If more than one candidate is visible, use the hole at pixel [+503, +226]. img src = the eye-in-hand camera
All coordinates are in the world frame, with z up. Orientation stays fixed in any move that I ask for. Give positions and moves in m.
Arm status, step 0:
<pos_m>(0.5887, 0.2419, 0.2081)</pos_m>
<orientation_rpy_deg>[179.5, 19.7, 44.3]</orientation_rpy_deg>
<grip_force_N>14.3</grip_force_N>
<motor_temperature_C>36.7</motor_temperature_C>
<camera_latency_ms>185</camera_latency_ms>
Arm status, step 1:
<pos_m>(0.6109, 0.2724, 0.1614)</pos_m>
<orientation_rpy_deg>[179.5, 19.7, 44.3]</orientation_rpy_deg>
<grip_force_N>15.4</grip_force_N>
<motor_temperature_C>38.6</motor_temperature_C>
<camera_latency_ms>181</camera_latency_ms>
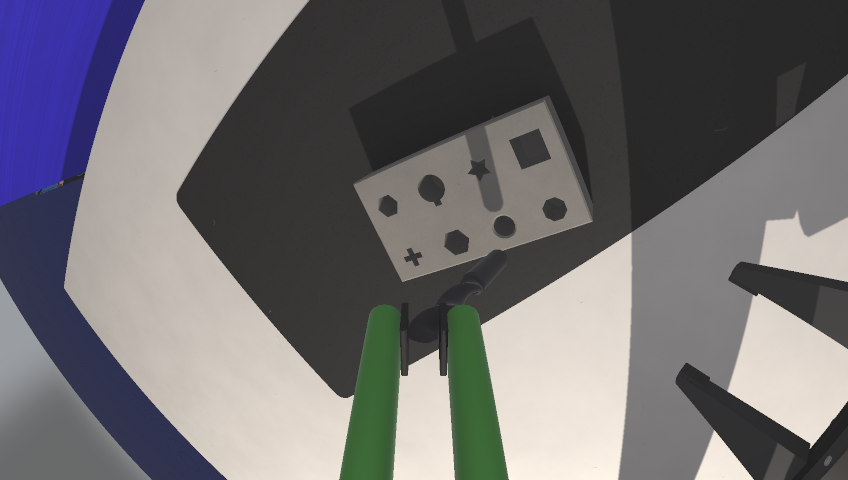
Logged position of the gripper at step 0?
(0.5887, 0.2419, 0.2081)

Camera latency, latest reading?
181 ms

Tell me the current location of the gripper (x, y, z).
(0.6109, 0.2724, 0.1614)

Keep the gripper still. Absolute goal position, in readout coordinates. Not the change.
(0.6109, 0.2724, 0.1614)
